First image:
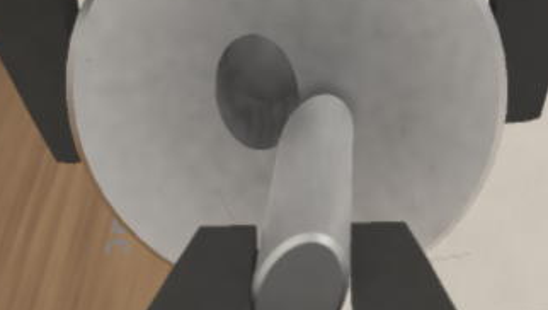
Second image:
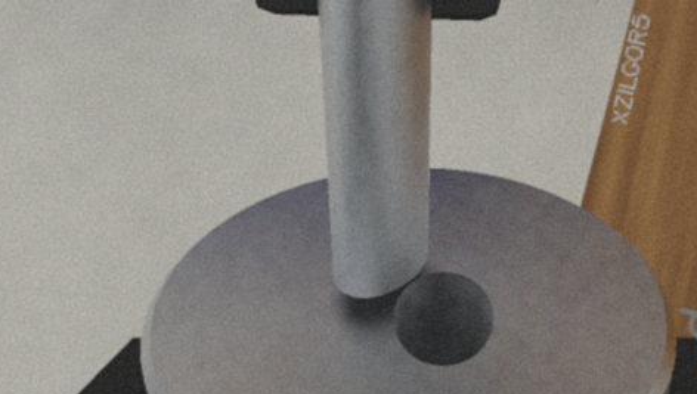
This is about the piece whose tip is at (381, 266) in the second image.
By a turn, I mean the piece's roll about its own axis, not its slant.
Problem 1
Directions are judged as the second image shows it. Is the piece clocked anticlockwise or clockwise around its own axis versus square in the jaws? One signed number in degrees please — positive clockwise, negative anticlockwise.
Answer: +23
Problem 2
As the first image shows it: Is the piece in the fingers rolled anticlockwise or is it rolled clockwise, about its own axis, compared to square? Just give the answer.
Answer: clockwise
